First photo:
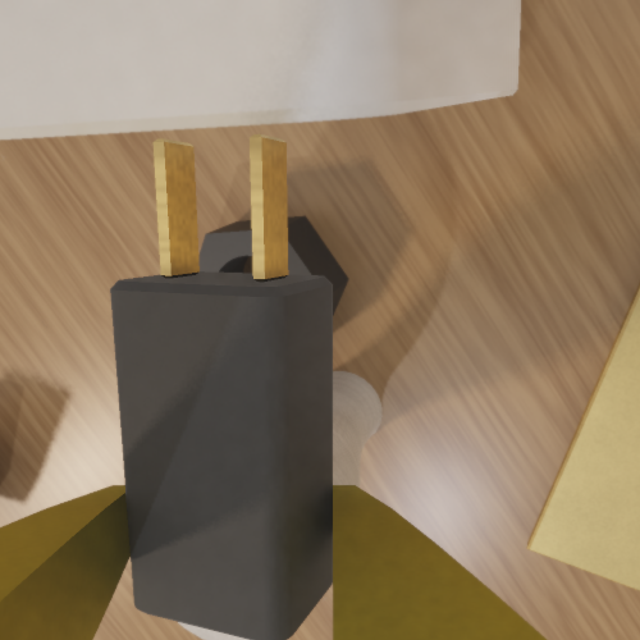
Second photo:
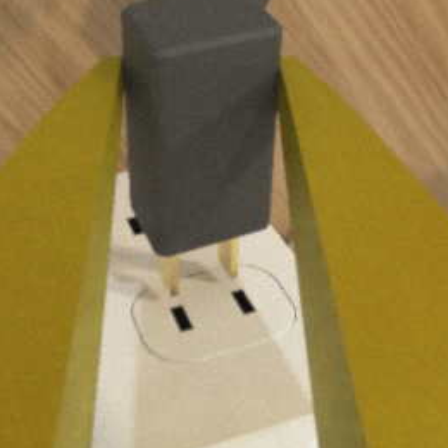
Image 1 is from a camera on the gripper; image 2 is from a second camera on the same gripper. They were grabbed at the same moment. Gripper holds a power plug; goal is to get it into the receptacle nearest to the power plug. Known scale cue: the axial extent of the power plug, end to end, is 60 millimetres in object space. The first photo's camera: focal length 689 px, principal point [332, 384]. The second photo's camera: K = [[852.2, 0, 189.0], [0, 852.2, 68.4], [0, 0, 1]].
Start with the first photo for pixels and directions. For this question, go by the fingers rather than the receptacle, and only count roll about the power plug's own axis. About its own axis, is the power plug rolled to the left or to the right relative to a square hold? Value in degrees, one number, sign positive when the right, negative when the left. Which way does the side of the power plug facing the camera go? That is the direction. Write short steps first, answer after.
Across its leading end, its midline runs from [168, 141] to [274, 136]
Square in the fingers, that would run from [159, 139] to [280, 139]
So it's rolled about 22° to the left
Final answer: -22

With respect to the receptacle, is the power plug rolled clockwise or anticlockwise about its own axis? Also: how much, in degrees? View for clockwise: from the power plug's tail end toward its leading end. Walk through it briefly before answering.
Across its leading end, its midline runs from [168, 141] to [274, 136]
Matched to the receptacle, that would run from [166, 141] to [275, 136]
So it's rolled about 3° anticlockwise
Final answer: Anticlockwise, 3 deg

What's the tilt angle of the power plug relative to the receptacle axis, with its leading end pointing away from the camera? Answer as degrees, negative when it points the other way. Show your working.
Leading end at [219, 139]
50 mm back along its center line: [234, 532]
If it were straight, that would be at [263, 504]
The difference has a component of 27.0 px nearer to the camera
At about 3.92 px/mm, that's 27.0 / 3.92 = 6.9 mm
Its tail end leans asin(6.9 / 50) = 8° that way, so its leading end points further from the camera
Final answer: 8

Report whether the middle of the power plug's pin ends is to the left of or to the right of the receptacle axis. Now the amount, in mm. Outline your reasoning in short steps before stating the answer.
Leading end at [219, 139], receptacle at [182, 121]
Gap along the axis ≈ 2.3 mm
Pushed straight in, it lands at [217, 117]
Its miss has a component of 34.6 px to the right
Scale that way ≈ 9.12 px/mm
Offset = 34.6 / 9.12 = 3.8 mm
Final answer: Right, 3.8 mm

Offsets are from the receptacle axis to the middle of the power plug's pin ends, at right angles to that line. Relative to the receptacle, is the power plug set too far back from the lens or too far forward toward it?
Too far back from the lens, 6.8 mm.

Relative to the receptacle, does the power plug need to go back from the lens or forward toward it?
Forward toward the lens, 6.8 mm.
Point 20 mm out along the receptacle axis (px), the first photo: [207, 303]
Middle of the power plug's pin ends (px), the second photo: [198, 277]
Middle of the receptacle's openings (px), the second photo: [212, 309]
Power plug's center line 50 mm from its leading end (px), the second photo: [200, 65]
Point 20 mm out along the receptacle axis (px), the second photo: [207, 222]
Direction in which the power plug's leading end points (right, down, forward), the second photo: [0.00, 0.85, 0.53]
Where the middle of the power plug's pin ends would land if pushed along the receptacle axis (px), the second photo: [199, 286]

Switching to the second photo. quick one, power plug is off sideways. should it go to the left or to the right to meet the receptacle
to the right

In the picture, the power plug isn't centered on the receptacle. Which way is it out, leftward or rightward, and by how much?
Leftward, 2.3 mm
